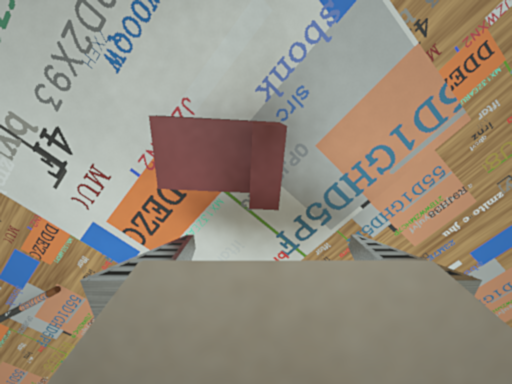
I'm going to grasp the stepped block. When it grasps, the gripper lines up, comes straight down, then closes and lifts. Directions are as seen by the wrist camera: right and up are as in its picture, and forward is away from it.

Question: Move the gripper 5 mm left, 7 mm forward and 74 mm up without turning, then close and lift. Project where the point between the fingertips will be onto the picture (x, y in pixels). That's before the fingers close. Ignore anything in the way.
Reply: (263, 118)

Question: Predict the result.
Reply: It's held firmly, and lifts cleanly.
